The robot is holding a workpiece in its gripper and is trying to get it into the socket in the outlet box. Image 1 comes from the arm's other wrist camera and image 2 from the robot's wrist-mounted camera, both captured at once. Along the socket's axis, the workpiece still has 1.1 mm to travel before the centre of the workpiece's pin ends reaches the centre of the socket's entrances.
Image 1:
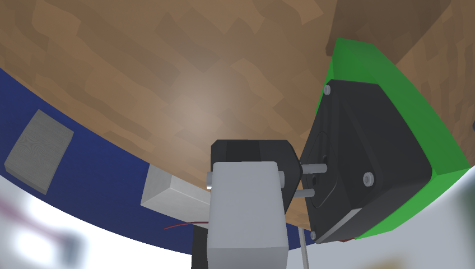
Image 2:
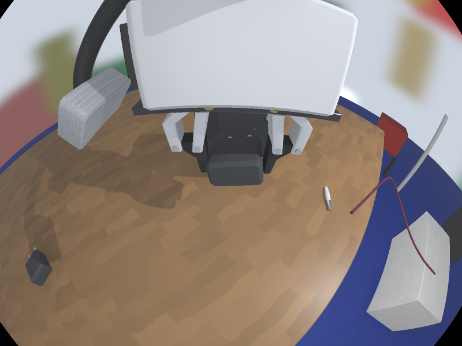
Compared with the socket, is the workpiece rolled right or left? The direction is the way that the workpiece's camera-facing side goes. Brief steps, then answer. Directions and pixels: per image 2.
Across its tip, its midline runs from [227, 138] to [251, 136]
Matched to the socket, that would run from [227, 136] to [251, 138]
So it's rolled about 11° left
Answer: Left
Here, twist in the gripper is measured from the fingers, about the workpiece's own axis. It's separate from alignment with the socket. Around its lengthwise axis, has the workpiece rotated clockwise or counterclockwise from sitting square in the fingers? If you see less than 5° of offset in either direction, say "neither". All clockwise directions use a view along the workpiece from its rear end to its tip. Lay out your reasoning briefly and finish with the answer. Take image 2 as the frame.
Across its tip, its midline runs from [227, 138] to [251, 136]
Square in the fingers, that would run from [227, 136] to [251, 138]
So it's rolled about 11° counterclockwise
Answer: Counterclockwise
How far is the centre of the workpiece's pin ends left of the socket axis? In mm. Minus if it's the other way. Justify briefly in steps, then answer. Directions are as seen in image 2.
Tip at [239, 137], socket at [238, 140]
Gap along the axis ≈ 1.1 mm
Pushed straight in, it lands at [239, 136]
Its miss has a component of 1.1 px right
Scale that way ≈ 1.02 px/mm
Offset = 1.1 / 1.02 = 1.1 mm
Answer: -1.1
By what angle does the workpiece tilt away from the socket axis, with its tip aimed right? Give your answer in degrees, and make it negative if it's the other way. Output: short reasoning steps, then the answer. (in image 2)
Tip at [239, 137]
50 mm back along its center line: [235, 171]
If it were straight, that would be at [241, 175]
The difference has a component of 5.8 px left
At about 1.35 px/mm, that's 5.8 / 1.35 = 4.3 mm
Its rear end leans asin(4.3 / 50) = 5° that way, so its tip points right
Answer: 5
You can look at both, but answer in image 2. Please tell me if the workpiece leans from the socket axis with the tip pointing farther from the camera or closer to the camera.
Farther
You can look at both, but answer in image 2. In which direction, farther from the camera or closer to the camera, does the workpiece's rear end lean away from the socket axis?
Closer
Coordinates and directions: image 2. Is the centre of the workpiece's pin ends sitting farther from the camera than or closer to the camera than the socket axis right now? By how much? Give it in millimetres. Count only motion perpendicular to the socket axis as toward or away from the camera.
Closer, 5.3 mm
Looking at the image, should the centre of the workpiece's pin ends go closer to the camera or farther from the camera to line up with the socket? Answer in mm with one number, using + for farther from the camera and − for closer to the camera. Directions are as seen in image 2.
5.3
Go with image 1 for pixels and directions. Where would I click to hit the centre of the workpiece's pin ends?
[319, 180]
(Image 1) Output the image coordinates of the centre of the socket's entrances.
[319, 171]
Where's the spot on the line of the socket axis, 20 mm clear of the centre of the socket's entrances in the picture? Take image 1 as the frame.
[283, 173]
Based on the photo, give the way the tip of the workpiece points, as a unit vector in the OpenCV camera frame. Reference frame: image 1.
[0.99, 0.01, 0.14]
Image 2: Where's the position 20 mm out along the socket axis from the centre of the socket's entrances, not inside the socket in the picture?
[239, 153]
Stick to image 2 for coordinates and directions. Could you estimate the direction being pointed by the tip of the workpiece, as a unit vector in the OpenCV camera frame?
[0.13, -0.66, 0.74]
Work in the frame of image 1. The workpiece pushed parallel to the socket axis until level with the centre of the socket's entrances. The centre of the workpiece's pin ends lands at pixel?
[321, 180]
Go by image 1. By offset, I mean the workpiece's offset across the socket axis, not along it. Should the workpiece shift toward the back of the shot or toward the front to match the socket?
Toward the back
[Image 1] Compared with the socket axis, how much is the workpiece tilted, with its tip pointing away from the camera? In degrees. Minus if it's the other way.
7
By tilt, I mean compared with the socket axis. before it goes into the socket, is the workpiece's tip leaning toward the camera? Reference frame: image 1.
no
